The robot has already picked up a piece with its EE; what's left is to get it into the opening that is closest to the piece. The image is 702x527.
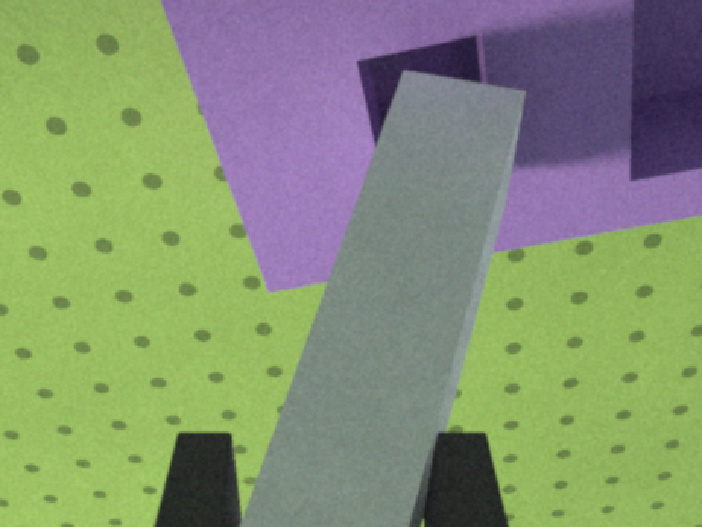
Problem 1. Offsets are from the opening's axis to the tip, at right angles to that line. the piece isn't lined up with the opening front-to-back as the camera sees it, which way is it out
back, away from the camera
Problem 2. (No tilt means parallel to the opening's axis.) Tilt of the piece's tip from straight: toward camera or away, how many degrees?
Toward, 4°
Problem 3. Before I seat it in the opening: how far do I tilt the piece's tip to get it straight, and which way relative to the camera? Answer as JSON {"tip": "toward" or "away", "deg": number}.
{"tip": "away", "deg": 4}
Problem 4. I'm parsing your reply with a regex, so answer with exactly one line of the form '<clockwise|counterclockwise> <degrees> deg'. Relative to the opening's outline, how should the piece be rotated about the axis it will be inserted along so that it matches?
counterclockwise 12 deg
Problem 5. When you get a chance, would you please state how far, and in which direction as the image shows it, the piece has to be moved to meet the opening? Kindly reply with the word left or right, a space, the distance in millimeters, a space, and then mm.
left 3 mm
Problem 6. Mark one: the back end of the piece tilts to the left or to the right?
left
